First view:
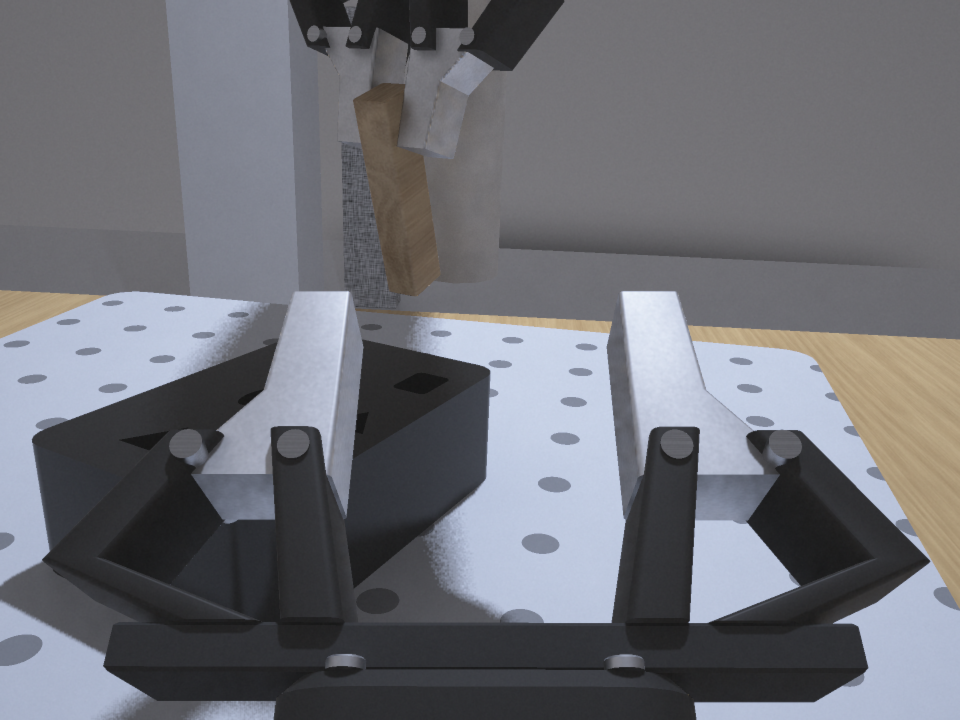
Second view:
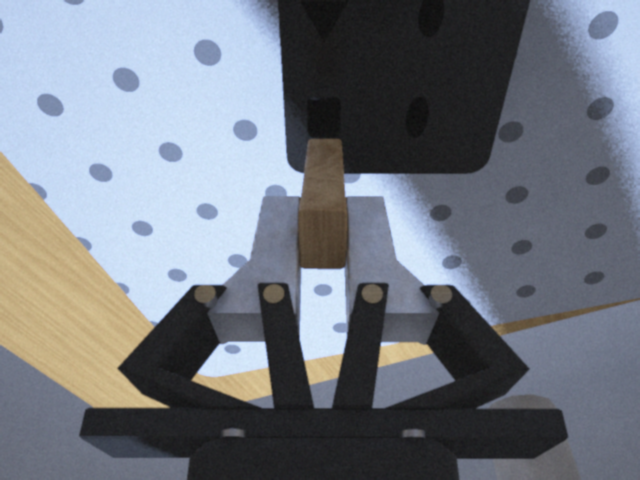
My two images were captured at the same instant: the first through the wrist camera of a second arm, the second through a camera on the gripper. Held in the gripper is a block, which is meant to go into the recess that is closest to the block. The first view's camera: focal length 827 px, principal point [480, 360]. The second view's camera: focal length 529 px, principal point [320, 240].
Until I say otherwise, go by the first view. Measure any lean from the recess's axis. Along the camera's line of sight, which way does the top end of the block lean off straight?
Toward the camera
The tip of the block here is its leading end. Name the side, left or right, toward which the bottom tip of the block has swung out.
right
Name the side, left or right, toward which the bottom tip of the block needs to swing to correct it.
left
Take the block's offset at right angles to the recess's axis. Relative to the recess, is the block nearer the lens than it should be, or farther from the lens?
Nearer
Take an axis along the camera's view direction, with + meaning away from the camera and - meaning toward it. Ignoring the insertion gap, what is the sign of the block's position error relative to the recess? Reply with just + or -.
-
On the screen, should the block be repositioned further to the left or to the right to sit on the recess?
It should be repositioned further to the right.
